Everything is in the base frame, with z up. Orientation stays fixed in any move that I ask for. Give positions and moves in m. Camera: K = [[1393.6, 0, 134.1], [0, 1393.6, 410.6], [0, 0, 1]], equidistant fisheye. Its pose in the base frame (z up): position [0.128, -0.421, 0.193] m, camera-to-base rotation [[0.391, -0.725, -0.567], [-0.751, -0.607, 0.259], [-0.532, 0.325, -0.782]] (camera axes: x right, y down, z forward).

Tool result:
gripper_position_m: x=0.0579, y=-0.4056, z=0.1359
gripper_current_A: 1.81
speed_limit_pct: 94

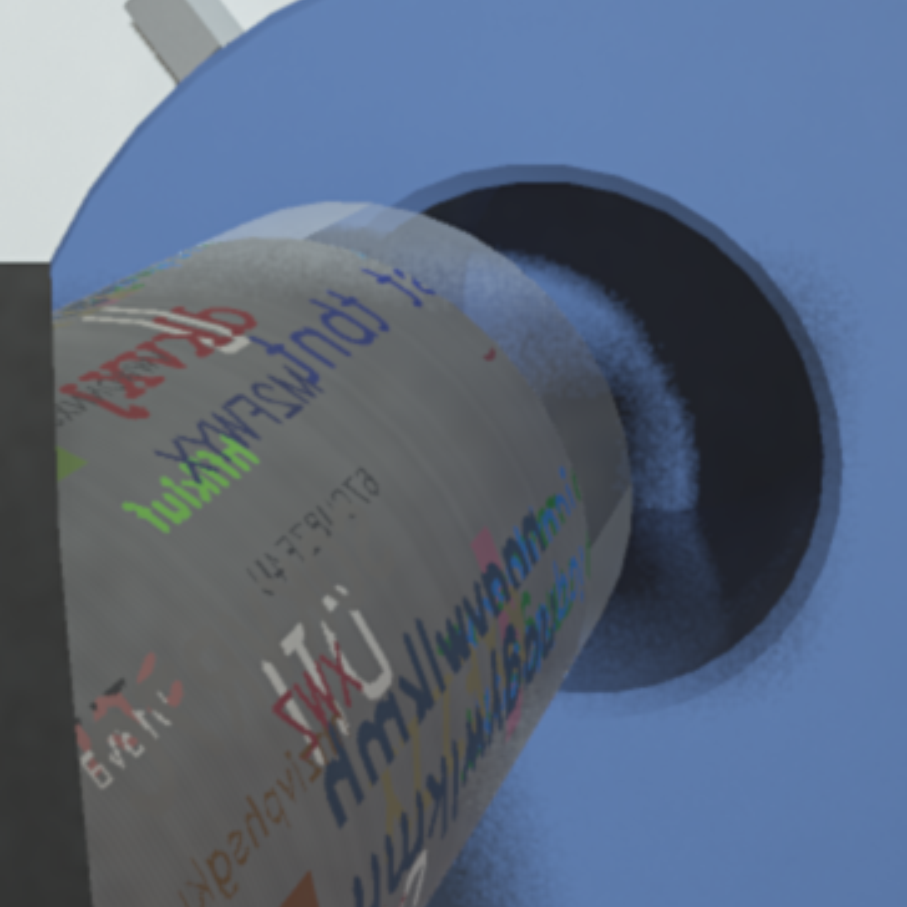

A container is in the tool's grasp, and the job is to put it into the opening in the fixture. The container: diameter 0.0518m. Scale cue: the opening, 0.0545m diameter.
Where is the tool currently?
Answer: x=0.0579, y=-0.4056, z=0.1359

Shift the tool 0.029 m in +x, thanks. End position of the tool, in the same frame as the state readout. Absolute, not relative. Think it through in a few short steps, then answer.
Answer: Now at x=0.0579, y=-0.4056, z=0.1359
Move by x=0.0290, y=0.0000, z=0.0000
x: 0.0579 + 0.0290 = 0.0869
y: -0.4056 + 0.0000 = -0.4056
z: 0.1359 + 0.0000 = 0.1359
Answer: x=0.0869, y=-0.4056, z=0.1359
